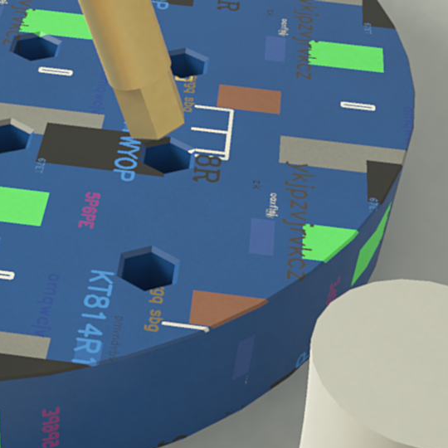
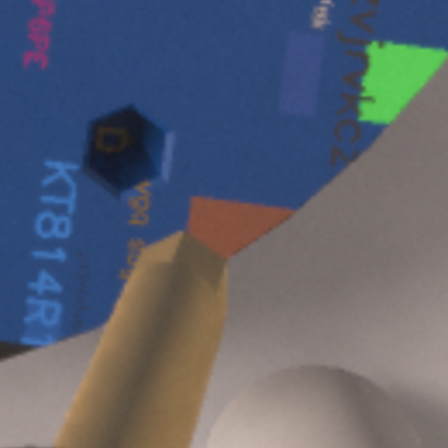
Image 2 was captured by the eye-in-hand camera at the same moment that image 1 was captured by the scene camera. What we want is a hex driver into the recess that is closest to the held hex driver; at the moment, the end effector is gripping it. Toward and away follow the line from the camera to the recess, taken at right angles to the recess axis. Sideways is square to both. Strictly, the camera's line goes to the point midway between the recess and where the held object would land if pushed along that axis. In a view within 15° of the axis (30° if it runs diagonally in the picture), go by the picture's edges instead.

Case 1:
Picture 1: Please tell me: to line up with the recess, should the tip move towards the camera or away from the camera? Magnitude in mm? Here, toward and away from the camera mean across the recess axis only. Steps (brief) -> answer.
Picture 1: tip at [158, 124], recess at [148, 268]
Picture 2: tip at [185, 277], recess at [128, 152]
Let g be the gap along the axis, d the offset away from picture 1's camera, and s the offset to the right in picture 1
s ≈ -0.5 mm
In picture 1 it looks 22.6 mm out along the axis: 0.74 g + 0.67 d = 22.6
In picture 2 it looks 13.1 mm out along the axis: 0.39 g - 0.77 d + 0.5 s = 13.1
Solving: g = 31.7 mm, d = -1.3 mm
Answer: away, 1.3 mm

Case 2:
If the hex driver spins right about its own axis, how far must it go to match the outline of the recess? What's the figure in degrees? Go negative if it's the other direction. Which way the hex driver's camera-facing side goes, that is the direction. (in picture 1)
-8

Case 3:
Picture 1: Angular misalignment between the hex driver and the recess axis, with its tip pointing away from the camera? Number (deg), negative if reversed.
-2
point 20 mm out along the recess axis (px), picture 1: [156, 179]
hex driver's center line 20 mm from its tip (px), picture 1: [119, 14]
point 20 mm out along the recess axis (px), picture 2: [165, 220]
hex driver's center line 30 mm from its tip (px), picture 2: [140, 400]
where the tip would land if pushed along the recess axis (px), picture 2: [123, 160]
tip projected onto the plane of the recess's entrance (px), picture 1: [145, 271]
